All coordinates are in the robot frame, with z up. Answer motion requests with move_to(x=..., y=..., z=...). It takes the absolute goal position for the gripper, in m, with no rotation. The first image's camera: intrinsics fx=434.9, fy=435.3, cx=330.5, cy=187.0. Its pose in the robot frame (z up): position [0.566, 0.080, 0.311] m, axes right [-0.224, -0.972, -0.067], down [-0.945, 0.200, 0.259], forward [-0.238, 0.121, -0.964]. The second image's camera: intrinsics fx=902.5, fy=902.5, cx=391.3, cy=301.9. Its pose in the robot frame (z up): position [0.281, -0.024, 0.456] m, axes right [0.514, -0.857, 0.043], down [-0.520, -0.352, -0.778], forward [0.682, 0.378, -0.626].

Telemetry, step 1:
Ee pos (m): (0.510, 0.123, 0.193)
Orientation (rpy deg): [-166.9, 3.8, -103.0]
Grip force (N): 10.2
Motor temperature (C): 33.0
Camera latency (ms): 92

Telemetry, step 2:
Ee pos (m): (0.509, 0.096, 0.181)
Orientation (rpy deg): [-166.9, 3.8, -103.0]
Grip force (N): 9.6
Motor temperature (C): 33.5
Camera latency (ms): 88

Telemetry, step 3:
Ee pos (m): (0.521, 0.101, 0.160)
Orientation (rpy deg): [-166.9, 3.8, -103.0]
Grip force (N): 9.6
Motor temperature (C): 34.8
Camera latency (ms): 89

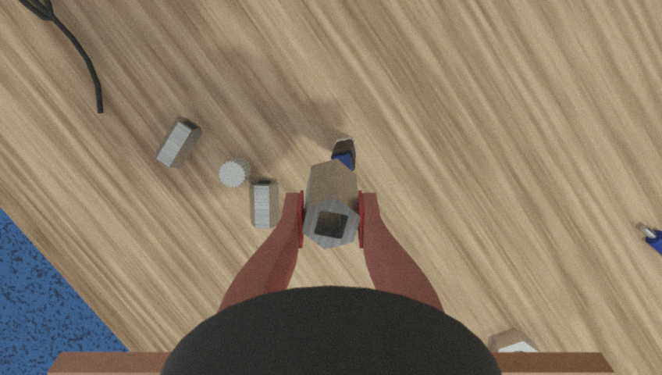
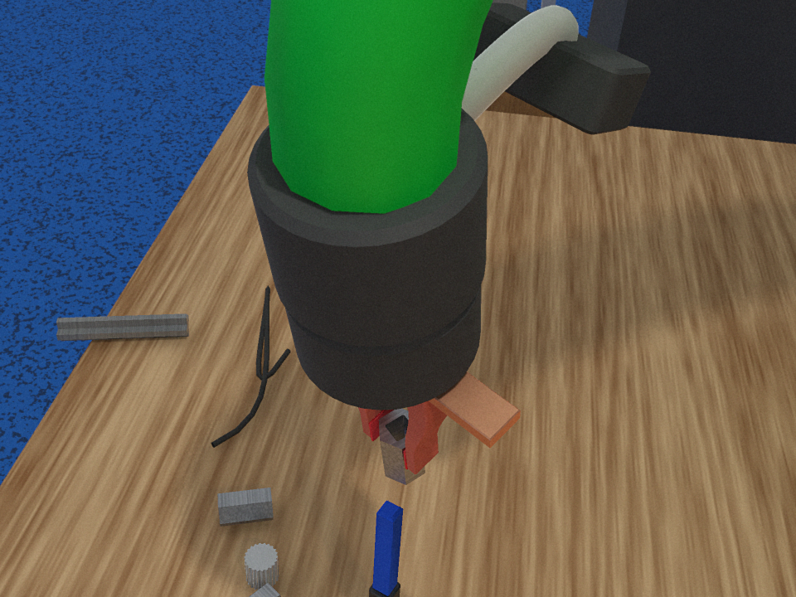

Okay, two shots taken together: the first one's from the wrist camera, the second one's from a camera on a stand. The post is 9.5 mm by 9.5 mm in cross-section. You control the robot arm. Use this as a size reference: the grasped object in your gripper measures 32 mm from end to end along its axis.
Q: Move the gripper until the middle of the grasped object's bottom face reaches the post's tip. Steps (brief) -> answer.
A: Now at (0.521, 0.101, 0.160)
Move by (-0.010, 0.001, -0.022)
x: 0.521 - 0.010 = 0.511
y: 0.101 + 0.001 = 0.102
z: 0.160 - 0.022 = 0.138
=> move_to(x=0.511, y=0.102, z=0.138)
